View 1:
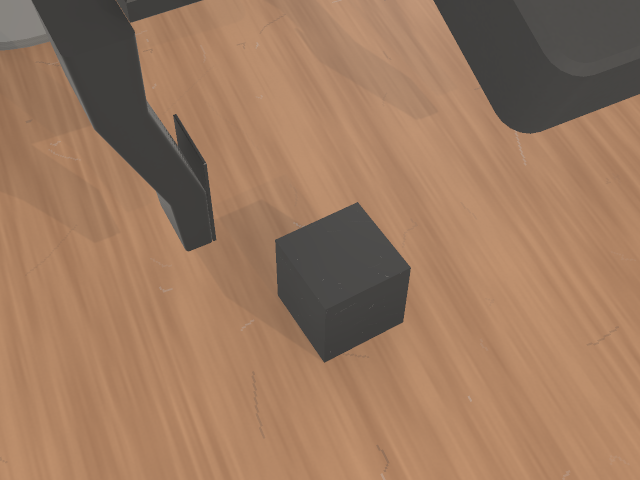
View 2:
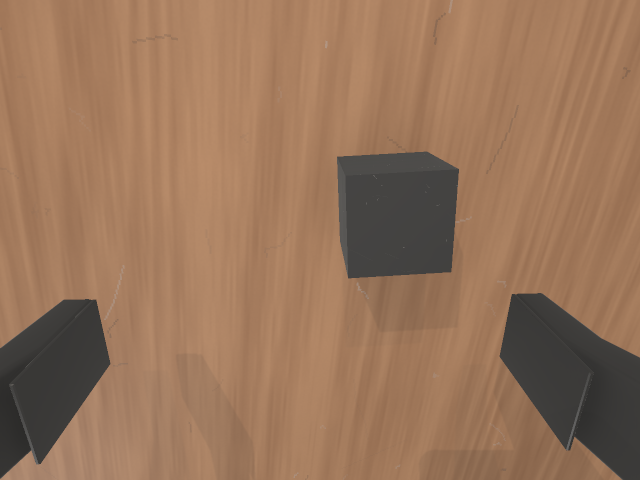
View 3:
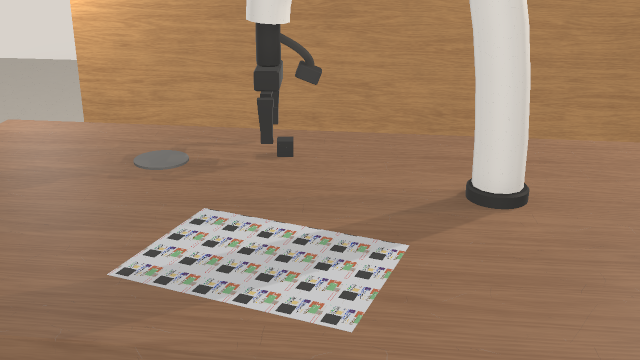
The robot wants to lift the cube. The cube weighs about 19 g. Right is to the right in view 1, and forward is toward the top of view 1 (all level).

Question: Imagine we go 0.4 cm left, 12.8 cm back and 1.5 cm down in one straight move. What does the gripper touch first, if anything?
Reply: Nothing
